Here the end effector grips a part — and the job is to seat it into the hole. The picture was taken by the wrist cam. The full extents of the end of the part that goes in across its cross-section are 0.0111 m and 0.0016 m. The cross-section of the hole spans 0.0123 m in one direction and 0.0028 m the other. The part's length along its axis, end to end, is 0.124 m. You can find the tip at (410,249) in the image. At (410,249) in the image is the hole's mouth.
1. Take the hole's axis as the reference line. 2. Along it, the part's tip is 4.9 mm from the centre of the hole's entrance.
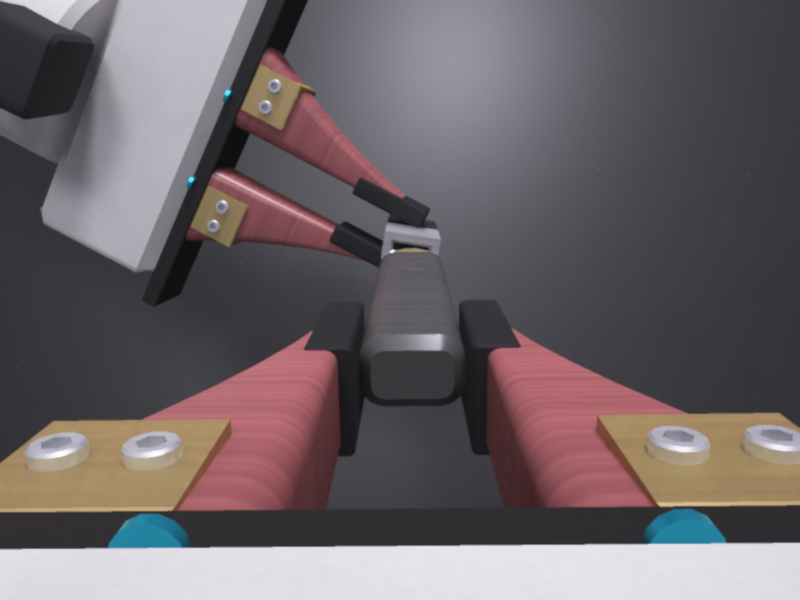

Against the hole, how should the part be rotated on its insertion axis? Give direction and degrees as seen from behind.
Clockwise 9.7°
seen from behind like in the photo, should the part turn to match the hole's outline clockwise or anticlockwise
clockwise
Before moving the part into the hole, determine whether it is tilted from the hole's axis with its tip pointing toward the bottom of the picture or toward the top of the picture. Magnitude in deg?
0.0 degrees
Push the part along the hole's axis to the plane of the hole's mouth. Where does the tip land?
(410,247)
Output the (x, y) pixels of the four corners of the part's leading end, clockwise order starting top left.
(405,248), (415,248), (416,250), (405,250)
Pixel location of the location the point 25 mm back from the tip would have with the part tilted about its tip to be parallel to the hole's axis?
(410,262)
